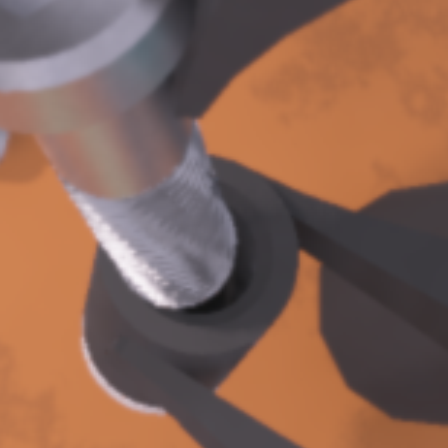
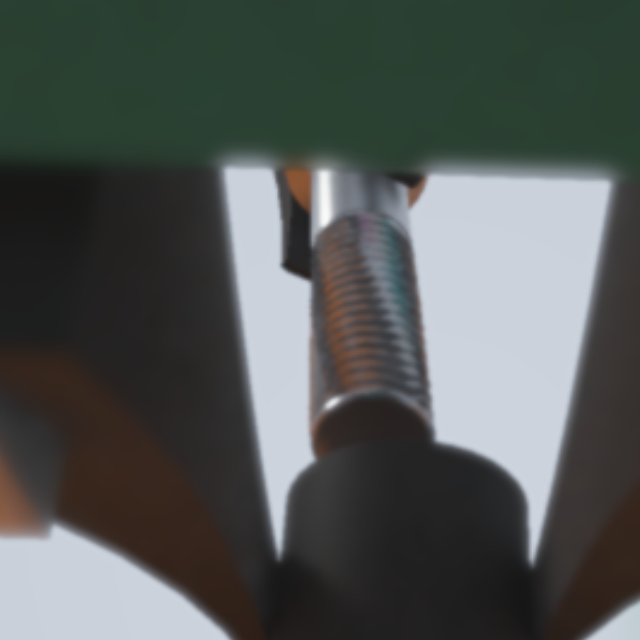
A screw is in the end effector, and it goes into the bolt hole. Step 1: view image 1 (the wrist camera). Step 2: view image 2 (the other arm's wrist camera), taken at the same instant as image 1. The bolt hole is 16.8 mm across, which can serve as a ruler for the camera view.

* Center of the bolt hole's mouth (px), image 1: [199, 250]
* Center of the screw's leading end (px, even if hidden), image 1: [177, 248]
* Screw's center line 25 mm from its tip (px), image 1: [147, 186]
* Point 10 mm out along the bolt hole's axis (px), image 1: [207, 231]
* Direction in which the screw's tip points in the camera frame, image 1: [0.19, 0.48, 0.85]
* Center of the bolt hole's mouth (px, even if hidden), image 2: [407, 512]
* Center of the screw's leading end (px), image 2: [372, 443]
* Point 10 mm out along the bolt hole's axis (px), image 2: [409, 443]
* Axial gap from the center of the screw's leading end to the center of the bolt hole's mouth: 12 mm
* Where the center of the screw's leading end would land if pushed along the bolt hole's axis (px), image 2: [368, 522]
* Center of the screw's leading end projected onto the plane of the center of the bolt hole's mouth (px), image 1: [168, 269]

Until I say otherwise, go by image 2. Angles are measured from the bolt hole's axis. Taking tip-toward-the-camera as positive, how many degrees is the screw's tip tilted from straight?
13 degrees

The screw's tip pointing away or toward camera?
toward

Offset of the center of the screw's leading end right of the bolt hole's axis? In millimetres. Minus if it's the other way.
-4

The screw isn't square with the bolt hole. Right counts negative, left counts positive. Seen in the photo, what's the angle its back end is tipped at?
4°

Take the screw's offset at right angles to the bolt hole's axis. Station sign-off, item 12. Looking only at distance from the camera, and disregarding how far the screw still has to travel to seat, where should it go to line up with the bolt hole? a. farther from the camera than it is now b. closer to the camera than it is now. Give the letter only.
b

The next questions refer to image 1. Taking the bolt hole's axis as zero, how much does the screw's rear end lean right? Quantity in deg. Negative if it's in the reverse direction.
-14

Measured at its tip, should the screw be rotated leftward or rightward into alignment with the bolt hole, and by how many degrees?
Leftward, 14°
